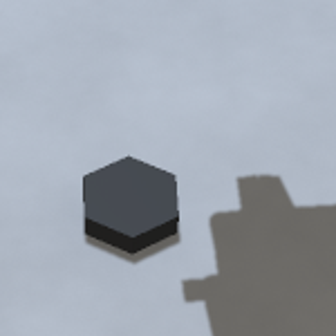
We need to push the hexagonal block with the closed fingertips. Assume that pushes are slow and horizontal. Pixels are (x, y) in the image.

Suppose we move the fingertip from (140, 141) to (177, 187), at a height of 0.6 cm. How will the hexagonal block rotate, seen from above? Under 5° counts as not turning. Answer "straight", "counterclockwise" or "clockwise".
clockwise

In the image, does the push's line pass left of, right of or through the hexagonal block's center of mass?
Right of it

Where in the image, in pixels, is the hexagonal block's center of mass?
(130, 204)
